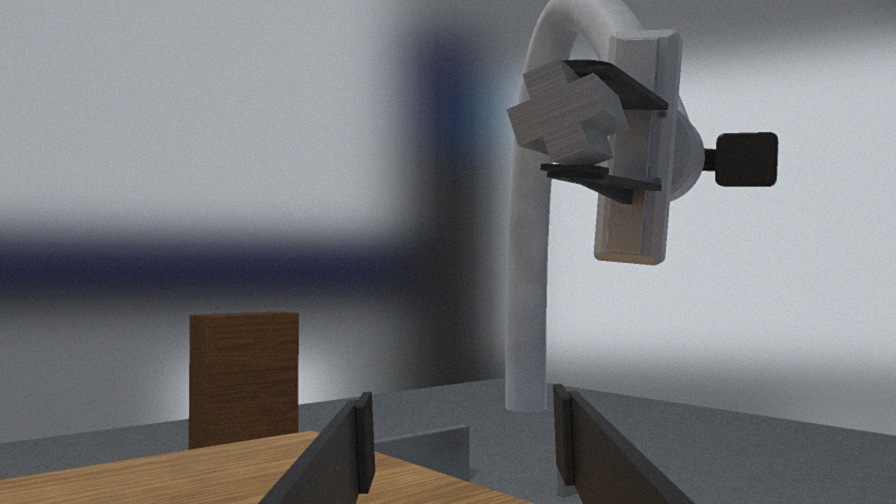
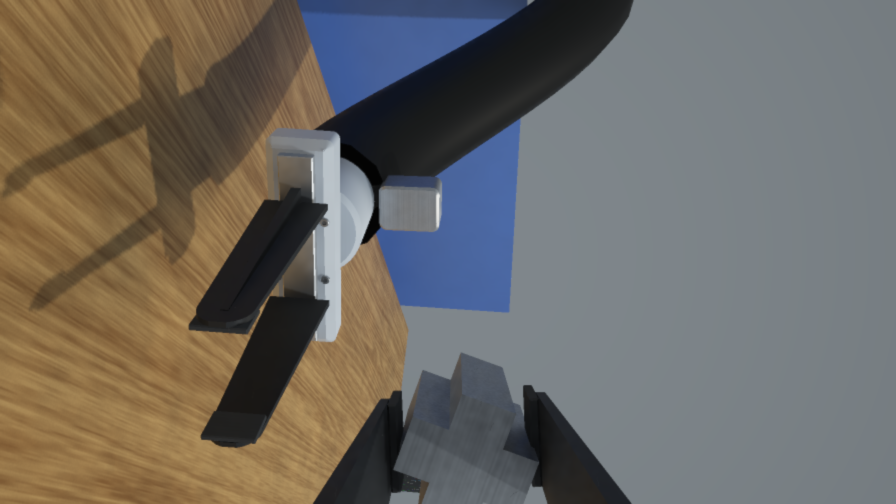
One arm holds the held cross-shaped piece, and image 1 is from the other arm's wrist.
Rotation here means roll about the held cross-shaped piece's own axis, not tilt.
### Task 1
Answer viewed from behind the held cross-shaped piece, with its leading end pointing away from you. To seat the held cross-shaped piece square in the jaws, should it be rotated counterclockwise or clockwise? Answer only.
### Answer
counterclockwise

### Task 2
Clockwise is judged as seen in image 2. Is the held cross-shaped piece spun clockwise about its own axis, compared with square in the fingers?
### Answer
yes

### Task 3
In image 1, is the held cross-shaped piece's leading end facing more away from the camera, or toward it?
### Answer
toward
